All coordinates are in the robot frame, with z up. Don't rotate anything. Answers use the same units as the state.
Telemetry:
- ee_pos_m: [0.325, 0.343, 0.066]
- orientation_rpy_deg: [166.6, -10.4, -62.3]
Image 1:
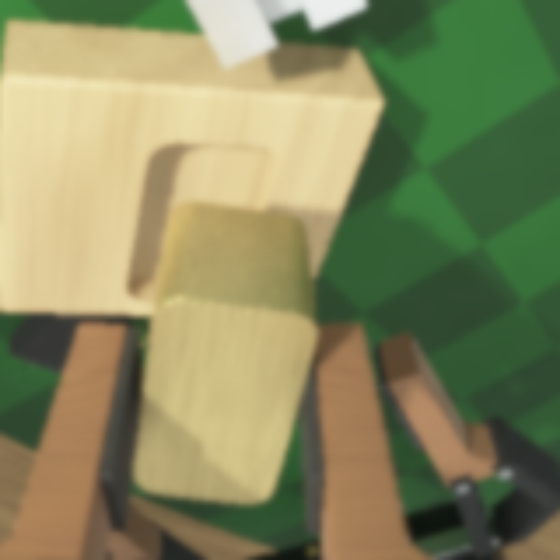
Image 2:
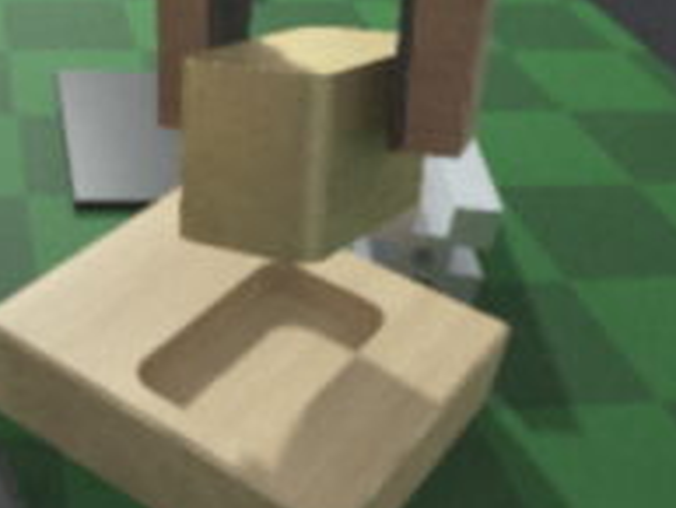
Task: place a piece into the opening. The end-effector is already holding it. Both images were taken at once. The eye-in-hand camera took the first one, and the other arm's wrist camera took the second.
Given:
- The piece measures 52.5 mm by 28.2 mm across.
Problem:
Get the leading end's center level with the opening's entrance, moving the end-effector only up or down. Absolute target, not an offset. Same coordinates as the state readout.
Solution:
[0.325, 0.343, 0.037]
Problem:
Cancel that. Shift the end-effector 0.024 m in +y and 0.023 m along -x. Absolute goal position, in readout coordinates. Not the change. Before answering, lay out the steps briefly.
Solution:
Now at [0.325, 0.343, 0.066]
Move by [-0.023, 0.024, 0.000]
x: 0.325 - 0.023 = 0.302
y: 0.343 + 0.024 = 0.367
z: 0.066 + 0.000 = 0.066
Answer: [0.302, 0.367, 0.066]
